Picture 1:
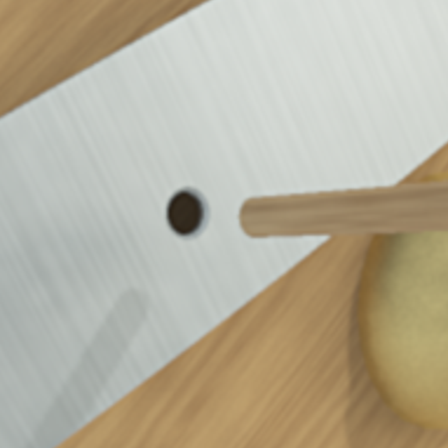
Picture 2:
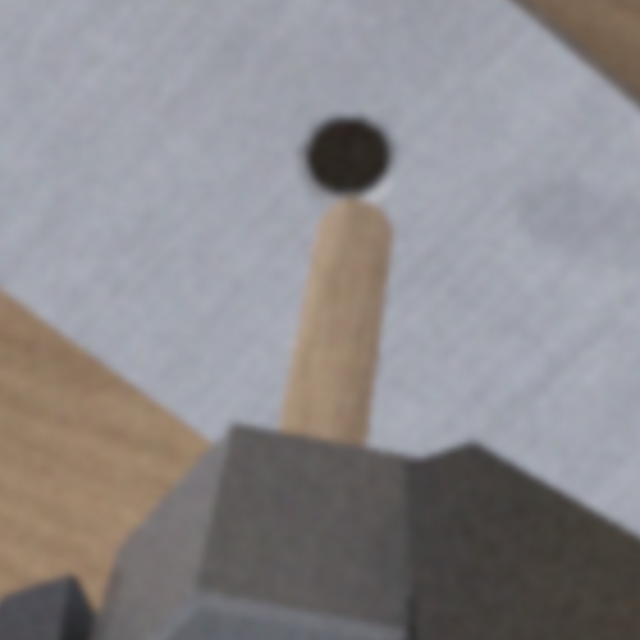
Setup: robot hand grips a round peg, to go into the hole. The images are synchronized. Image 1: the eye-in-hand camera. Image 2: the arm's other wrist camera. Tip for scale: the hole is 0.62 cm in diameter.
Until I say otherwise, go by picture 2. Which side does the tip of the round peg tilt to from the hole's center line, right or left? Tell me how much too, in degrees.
Right, 4°
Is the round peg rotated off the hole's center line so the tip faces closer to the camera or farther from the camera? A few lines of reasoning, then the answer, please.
If it were straight, the round peg would be seen about 25° from end-on
It's seen about 21° from end-on
Its back end leans 25 - 21 = 4° closer to the camera, so its tip points farther from the camera
=> Farther
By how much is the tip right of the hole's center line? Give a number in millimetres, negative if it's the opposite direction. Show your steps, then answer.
Tip at (354, 235), hole at (349, 162)
Gap along the axis ≈ 14.1 mm
Pushed straight in, it lands at (351, 150)
Its miss has a component of 2.4 px right
Scale that way ≈ 14.09 px/mm
Offset = 2.4 / 14.09 = 0.2 mm
=> 0.2
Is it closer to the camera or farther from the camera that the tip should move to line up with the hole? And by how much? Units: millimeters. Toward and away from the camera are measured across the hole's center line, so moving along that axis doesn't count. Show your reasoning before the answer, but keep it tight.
Picture 2: tip at (354, 235), hole at (349, 162)
Picture 1: tip at (253, 217), hole at (187, 213)
Let g be the gap along the axis, d the offset away from picture 2's camera, and s the offset to the right in picture 2
s ≈ 0.2 mm
In picture 2 it looks 4.8 mm out along the axis: 0.4 g + 0.92 d = 4.8
In picture 1 it looks 8.3 mm out along the axis: 0.54 g - 0.81 d - 0.23 s = 8.3
Solving: g = 14.1 mm, d = -0.9 mm
=> Farther, 0.9 mm
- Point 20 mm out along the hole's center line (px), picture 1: (278, 214)
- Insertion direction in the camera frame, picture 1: [-0.49, 0.01, 0.87]
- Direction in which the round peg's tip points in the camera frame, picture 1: [-0.57, 0.06, 0.82]
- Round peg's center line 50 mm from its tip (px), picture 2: (297, 594)
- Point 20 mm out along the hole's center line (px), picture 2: (354, 286)
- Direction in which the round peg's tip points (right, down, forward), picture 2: [0.10, -0.49, 0.86]
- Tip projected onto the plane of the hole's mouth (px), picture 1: (192, 216)
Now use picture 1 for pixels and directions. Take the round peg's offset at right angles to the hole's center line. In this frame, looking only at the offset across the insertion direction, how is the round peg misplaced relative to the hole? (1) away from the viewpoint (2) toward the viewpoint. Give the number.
1
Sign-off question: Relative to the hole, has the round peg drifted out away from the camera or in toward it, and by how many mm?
Out away from the camera, 0.8 mm
